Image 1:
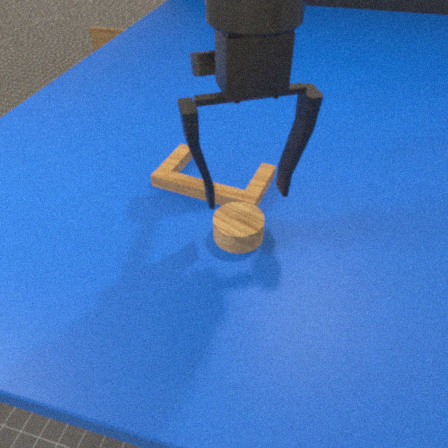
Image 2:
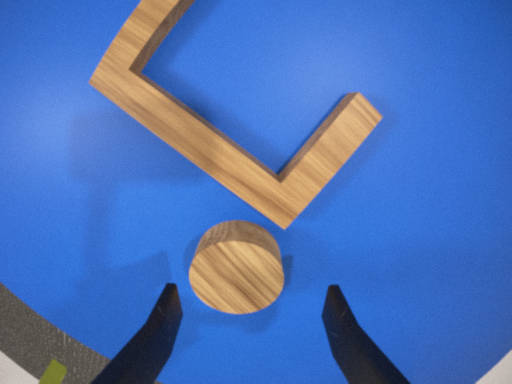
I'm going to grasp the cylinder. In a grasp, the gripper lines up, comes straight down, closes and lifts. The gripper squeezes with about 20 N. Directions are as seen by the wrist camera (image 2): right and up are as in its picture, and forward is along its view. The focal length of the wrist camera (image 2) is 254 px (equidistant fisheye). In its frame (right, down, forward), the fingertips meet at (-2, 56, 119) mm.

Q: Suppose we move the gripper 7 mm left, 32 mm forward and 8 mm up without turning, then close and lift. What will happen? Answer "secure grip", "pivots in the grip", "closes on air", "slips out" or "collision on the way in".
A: secure grip
